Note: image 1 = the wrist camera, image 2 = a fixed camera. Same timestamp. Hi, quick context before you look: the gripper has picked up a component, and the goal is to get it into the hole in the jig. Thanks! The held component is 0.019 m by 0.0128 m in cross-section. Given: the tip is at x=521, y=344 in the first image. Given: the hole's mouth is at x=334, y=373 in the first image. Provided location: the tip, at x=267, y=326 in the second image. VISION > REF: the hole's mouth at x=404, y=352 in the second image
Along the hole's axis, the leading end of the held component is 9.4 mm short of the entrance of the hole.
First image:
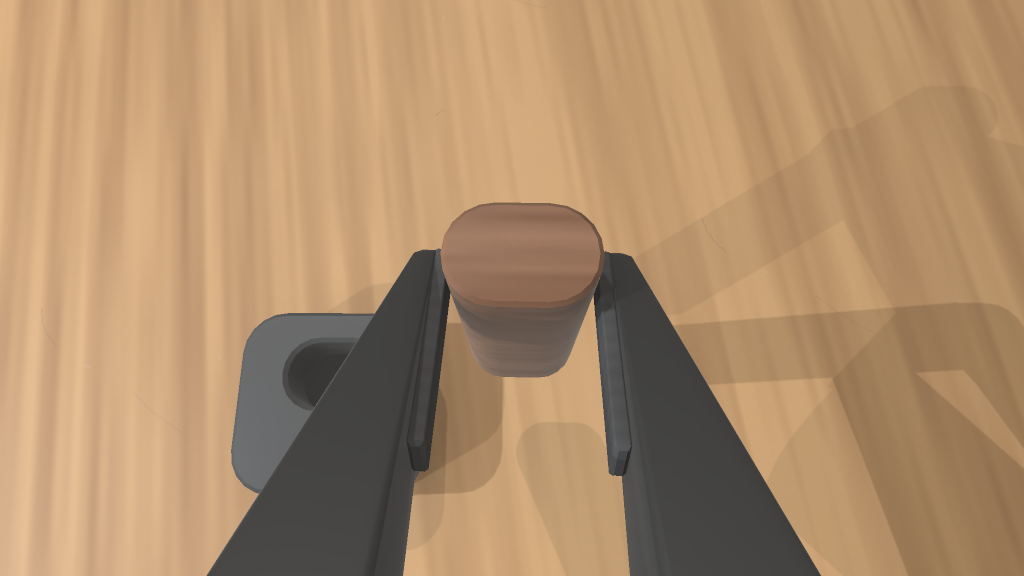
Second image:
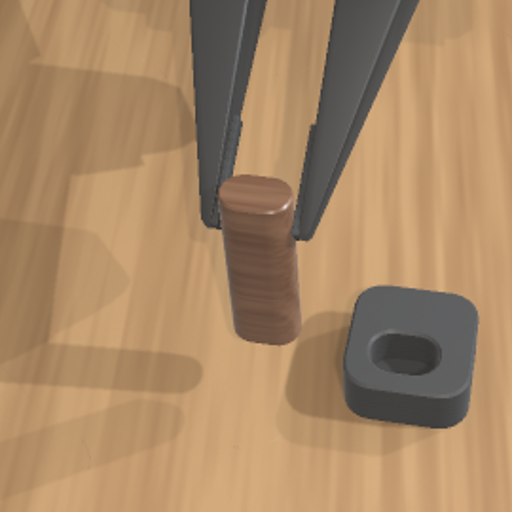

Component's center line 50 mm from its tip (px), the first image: x=522, y=261
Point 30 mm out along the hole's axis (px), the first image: x=286, y=341
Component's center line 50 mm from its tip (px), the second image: x=256, y=201
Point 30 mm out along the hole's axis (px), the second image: x=405, y=284
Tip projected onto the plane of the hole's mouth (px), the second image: x=269, y=346
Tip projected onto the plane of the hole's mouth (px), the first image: x=521, y=354
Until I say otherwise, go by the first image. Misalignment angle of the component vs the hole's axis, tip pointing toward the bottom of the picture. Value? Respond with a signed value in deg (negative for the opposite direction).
-1
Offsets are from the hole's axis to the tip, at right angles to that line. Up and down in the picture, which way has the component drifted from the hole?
Up
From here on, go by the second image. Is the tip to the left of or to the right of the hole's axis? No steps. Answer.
Left
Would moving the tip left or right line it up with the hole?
Right
